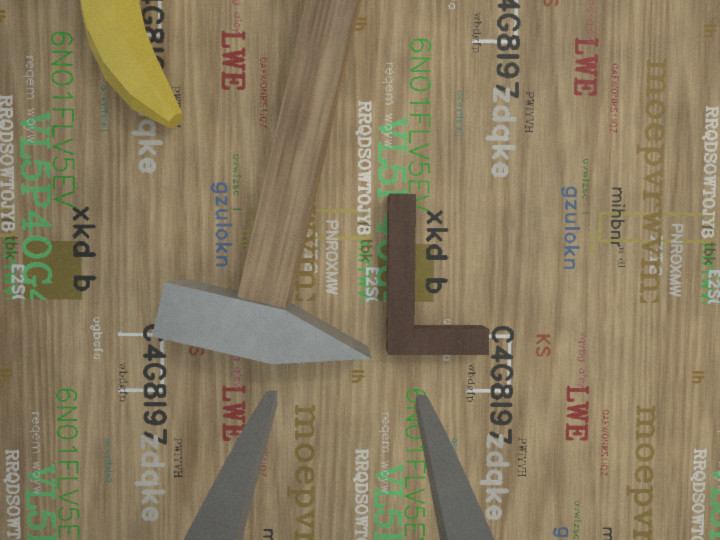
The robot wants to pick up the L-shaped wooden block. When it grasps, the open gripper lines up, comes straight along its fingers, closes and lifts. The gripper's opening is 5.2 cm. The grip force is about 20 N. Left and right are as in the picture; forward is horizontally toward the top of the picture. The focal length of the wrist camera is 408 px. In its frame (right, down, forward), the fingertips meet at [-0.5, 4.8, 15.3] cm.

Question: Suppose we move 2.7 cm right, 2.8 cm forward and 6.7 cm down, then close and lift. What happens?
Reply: It's held firmly, and lifts cleanly.
